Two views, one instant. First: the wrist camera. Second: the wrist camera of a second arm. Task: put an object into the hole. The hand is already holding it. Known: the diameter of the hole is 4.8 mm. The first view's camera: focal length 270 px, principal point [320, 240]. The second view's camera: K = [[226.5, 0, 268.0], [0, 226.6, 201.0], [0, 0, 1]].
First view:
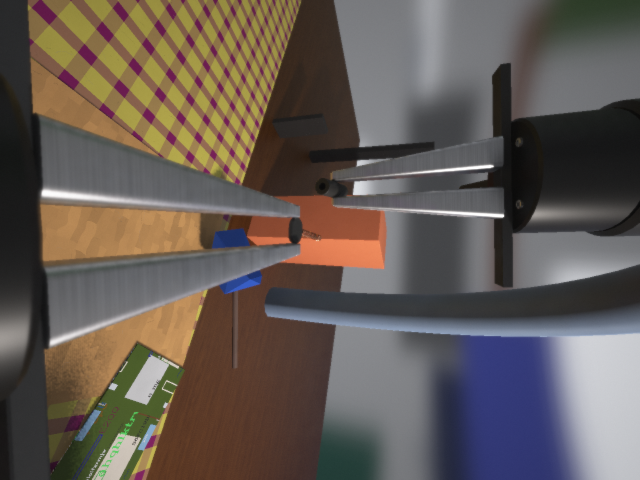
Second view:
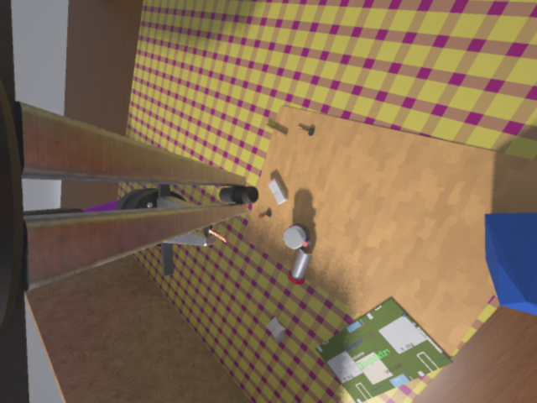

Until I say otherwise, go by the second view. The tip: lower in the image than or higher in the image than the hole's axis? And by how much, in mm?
Lower, 32 mm
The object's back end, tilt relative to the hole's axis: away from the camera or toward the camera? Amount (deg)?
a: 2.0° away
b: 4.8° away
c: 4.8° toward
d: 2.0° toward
d
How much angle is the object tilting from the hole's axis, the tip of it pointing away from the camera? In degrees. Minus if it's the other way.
2.0
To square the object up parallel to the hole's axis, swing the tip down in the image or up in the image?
Up
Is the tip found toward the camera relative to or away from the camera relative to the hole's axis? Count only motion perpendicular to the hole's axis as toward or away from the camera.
Away
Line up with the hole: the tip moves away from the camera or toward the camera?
Toward
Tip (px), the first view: [319, 238]
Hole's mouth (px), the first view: [322, 186]
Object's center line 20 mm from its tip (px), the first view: [302, 232]
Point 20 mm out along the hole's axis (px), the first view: [305, 181]
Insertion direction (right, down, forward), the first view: [0.47, -0.04, 0.88]
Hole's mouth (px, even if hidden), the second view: [225, 194]
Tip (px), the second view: [227, 239]
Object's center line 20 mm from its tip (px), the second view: [212, 231]
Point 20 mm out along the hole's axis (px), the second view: [210, 194]
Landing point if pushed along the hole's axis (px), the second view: [228, 240]
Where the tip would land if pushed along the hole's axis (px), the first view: [320, 238]
